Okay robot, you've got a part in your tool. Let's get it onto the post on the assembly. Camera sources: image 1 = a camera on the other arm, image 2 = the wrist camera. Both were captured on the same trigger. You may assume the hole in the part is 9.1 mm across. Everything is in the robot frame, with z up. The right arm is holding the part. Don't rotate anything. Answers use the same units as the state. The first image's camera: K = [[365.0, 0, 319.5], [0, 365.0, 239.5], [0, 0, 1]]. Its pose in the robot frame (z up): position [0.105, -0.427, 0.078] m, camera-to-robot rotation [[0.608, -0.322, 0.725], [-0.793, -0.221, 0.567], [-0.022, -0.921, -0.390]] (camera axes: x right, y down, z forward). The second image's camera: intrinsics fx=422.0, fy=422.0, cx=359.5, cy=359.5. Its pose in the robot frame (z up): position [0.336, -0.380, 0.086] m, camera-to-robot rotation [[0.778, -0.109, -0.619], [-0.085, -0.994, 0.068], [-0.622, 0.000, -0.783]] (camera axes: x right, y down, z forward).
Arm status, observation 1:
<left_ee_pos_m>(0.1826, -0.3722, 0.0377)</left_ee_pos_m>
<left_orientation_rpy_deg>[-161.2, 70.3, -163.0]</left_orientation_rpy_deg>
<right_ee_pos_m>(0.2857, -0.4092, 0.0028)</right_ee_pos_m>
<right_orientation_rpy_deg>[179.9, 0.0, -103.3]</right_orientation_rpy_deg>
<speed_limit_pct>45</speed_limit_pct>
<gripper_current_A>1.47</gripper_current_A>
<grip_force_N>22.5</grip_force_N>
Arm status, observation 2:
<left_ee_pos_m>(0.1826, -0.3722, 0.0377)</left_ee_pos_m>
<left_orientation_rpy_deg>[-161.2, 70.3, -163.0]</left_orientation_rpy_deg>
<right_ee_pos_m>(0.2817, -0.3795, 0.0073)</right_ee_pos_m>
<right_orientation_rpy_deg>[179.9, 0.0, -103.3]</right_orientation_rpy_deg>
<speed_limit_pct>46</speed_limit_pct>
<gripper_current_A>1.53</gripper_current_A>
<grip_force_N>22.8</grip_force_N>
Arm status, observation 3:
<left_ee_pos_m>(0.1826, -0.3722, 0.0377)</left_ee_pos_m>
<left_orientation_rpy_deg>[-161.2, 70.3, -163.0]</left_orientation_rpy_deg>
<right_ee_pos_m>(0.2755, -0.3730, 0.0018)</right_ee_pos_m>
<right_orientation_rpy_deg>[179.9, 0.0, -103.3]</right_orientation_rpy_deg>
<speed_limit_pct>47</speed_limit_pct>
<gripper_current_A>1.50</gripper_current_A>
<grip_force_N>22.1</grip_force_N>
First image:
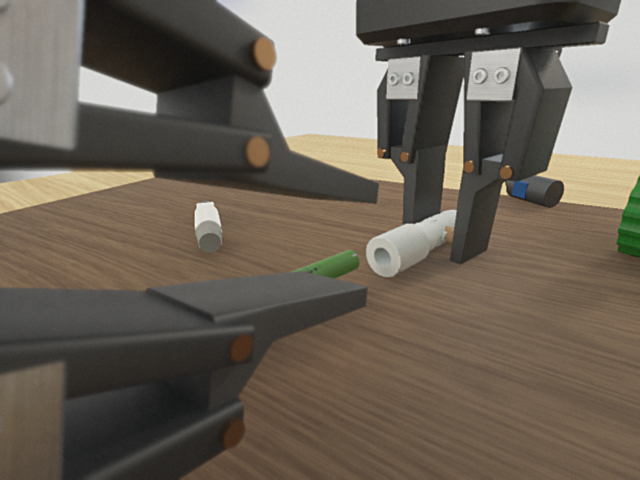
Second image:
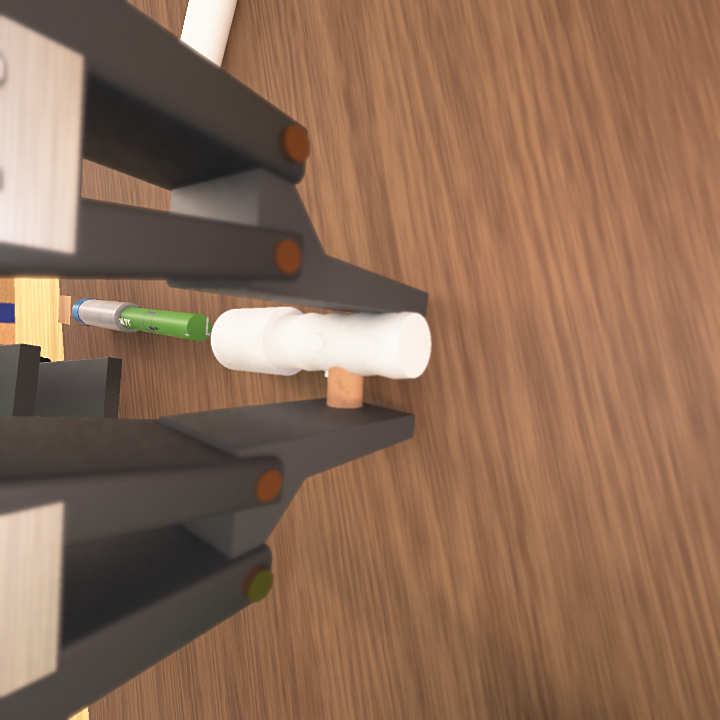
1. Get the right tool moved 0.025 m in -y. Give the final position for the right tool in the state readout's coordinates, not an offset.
(0.2755, -0.3980, 0.0018)
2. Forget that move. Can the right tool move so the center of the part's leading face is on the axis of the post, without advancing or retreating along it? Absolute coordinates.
(0.2760, -0.3709, 0.0050)
